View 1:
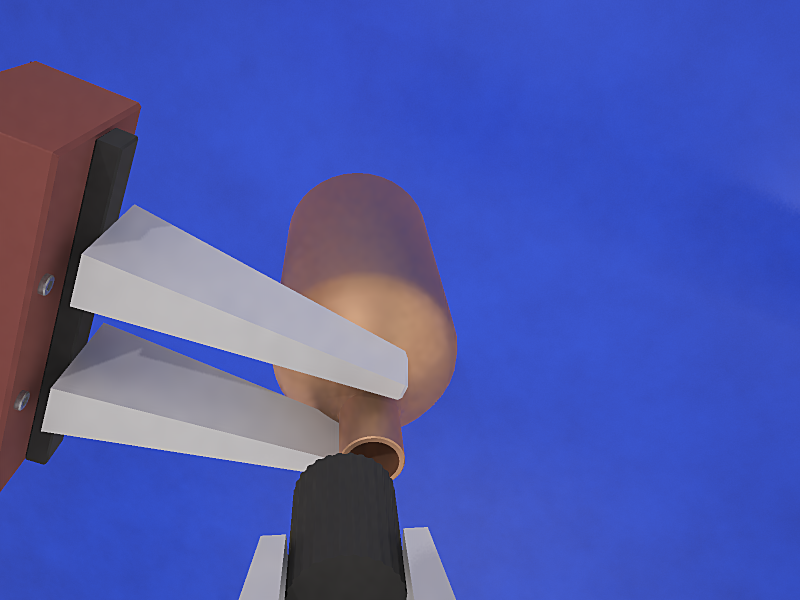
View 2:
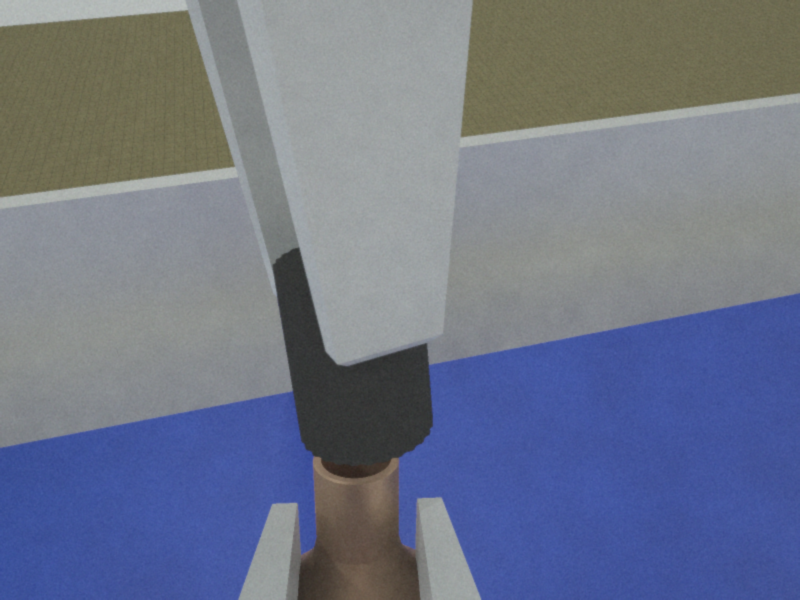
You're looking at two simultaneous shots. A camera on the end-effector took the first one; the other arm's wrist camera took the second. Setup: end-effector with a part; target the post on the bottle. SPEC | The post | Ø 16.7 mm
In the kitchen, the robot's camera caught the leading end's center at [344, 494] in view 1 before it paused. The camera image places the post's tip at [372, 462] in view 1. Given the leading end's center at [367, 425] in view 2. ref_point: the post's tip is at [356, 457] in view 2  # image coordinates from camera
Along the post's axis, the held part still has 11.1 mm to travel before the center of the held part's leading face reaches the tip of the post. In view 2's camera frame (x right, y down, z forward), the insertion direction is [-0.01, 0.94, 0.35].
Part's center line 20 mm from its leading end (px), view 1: [345, 556]
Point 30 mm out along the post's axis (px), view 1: [378, 559]
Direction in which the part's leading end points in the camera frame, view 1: [-0.10, -0.39, 0.91]
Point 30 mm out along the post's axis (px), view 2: [353, 313]
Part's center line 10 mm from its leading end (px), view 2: [361, 376]
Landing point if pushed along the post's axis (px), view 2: [367, 477]
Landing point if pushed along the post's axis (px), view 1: [344, 462]
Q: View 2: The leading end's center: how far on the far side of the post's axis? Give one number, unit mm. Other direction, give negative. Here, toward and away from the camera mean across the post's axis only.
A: -6.8
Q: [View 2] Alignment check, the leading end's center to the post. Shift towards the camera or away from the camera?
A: Away
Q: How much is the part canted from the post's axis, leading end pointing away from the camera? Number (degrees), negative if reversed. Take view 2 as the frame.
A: 2
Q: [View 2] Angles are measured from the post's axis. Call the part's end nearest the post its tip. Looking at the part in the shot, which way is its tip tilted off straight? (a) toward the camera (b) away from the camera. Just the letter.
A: b
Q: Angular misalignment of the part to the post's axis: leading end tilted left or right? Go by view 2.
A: Right
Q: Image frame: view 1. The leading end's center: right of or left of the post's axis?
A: Left
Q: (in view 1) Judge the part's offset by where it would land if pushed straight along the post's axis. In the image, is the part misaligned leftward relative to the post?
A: Yes
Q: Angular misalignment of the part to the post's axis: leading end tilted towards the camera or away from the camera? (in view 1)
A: Away
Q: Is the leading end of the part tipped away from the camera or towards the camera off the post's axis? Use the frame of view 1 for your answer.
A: Away
